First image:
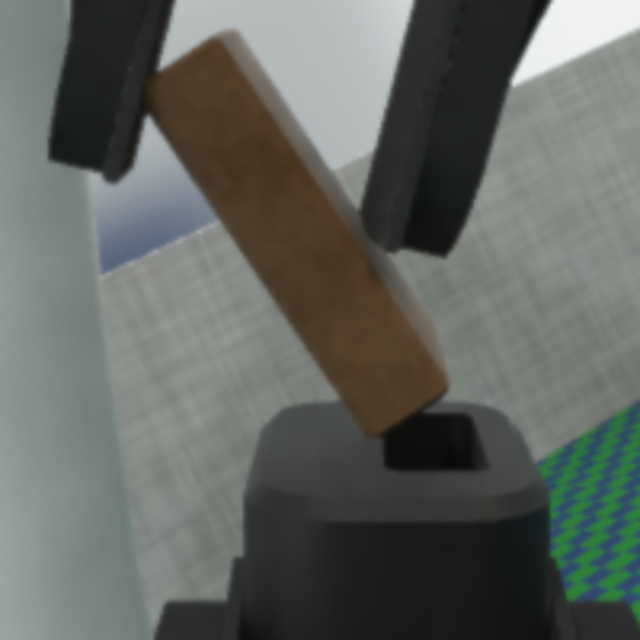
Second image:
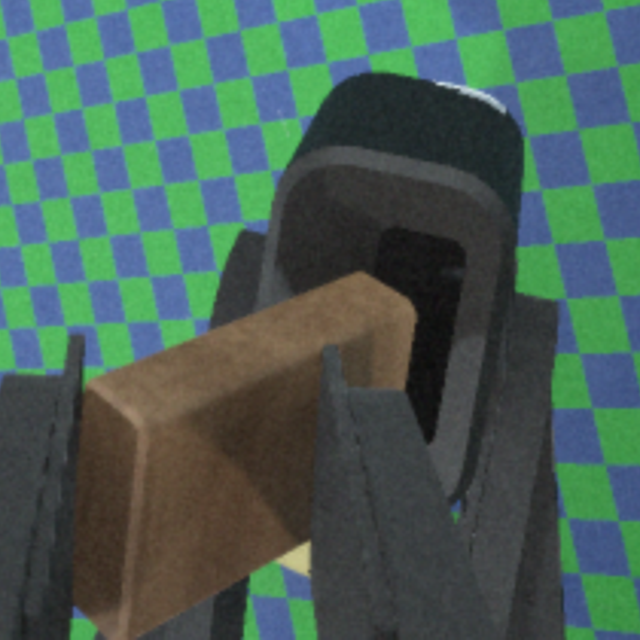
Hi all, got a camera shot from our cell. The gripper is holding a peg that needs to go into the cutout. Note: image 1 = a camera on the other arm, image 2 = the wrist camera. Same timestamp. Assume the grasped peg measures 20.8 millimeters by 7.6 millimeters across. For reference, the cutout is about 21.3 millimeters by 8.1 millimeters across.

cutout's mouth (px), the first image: (431, 439)
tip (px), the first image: (406, 383)
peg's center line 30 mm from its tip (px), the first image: (198, 73)
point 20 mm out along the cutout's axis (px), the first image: (431, 197)
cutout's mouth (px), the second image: (407, 338)
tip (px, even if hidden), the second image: (373, 384)
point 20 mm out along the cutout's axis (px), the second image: (380, 449)
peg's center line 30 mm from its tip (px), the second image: (117, 507)
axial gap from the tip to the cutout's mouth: 5.2 mm
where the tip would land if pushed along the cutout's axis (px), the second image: (380, 358)
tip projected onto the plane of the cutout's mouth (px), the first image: (406, 447)
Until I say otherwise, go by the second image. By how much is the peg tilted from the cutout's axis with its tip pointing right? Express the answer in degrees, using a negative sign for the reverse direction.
+33
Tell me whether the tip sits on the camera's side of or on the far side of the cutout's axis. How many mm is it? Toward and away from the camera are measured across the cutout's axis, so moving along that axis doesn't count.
far side, 2.8 mm
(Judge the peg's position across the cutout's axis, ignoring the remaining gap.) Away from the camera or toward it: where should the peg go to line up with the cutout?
Toward it
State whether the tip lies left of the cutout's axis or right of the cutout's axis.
left
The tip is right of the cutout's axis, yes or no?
no
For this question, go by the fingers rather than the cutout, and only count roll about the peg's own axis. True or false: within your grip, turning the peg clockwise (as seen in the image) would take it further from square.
True
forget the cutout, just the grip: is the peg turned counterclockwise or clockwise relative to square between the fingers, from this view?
clockwise
